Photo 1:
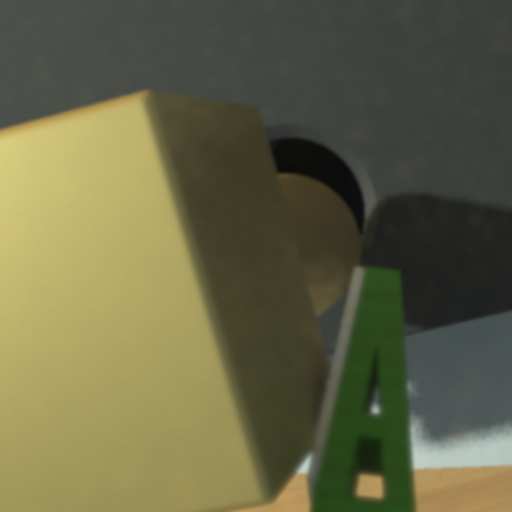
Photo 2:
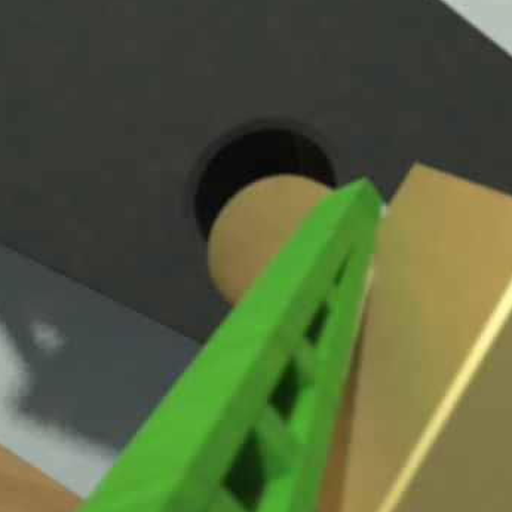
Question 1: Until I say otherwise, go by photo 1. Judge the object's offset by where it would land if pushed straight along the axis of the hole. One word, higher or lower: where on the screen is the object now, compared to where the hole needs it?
lower
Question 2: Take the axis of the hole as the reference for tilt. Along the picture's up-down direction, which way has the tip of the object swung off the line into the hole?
Downward
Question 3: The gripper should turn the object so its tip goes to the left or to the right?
So the tip goes to the left.
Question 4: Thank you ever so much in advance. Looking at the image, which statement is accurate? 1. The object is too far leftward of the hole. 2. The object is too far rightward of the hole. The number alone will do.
2
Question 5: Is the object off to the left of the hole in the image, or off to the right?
It's off to the right.
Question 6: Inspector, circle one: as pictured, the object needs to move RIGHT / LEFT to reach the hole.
Left
